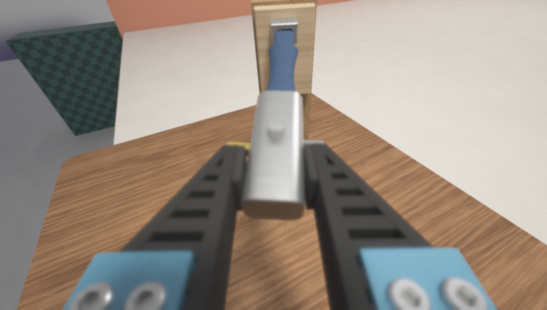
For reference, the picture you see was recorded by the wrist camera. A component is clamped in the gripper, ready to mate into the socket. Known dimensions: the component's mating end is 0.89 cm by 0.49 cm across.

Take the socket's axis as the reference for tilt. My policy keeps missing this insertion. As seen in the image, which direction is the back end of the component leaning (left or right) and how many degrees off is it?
Left, 3.8 degrees
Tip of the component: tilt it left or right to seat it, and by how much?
Left by 3.8°
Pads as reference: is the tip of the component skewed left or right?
Right
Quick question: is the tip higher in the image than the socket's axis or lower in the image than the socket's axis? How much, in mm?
1.4 mm higher
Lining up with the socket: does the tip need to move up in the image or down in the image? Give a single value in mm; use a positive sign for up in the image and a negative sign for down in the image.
-1.4
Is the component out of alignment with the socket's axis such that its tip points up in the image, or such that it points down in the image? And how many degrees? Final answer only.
13.5° up
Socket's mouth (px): [284, 34]
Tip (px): [284, 35]
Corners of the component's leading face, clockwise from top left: [276, 30], [293, 30], [292, 40], [276, 39]
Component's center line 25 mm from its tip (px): [282, 63]
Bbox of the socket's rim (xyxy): [275, 28, 293, 40]
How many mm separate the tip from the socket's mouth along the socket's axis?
Unclear when looking along the axis: about 2 to 17 mm. A side view would settle it.
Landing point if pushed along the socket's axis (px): [283, 31]
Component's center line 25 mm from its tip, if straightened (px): [286, 50]
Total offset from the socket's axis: 1.5 mm
